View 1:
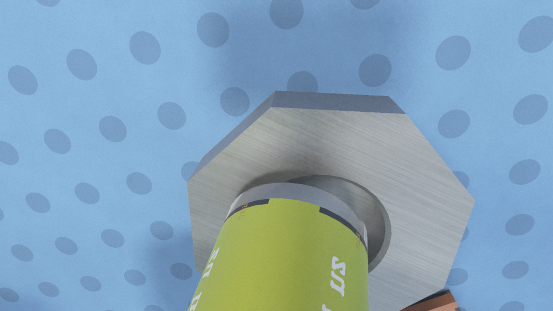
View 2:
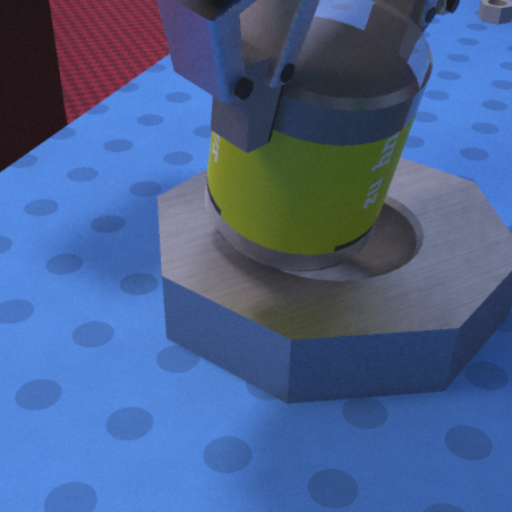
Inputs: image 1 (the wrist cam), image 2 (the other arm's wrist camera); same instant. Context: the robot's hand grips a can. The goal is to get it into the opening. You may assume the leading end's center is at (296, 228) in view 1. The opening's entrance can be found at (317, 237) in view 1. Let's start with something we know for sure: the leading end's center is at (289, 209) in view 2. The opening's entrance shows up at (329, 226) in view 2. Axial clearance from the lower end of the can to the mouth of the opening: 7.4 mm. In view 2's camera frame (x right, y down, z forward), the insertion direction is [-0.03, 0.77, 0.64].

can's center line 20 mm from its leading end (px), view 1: (287, 274)
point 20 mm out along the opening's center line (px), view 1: (320, 272)
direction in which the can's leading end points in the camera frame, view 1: [0.20, -0.63, 0.75]
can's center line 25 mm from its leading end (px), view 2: (303, 149)
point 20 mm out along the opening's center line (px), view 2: (334, 171)
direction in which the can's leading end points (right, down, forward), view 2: [-0.15, 0.57, 0.81]
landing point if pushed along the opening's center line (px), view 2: (288, 229)
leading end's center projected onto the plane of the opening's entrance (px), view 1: (296, 217)
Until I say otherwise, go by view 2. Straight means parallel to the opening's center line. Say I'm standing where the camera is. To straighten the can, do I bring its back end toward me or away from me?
Away
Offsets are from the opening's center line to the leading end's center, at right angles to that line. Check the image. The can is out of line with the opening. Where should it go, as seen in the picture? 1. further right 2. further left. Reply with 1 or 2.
1
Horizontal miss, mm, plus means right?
-13.4 mm
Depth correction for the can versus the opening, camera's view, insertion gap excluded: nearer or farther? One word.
farther
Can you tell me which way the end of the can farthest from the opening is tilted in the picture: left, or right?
Right
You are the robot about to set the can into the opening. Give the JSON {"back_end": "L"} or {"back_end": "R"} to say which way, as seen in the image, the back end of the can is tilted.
{"back_end": "R"}
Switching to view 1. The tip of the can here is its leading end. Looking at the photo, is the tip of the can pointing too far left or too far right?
It's pointing too far right.
